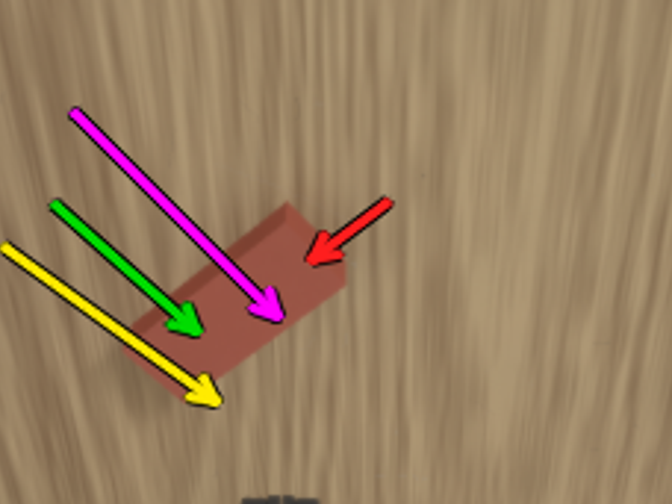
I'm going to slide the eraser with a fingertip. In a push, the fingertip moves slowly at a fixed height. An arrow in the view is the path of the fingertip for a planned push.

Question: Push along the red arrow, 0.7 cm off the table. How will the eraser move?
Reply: It slides along with almost no turn.
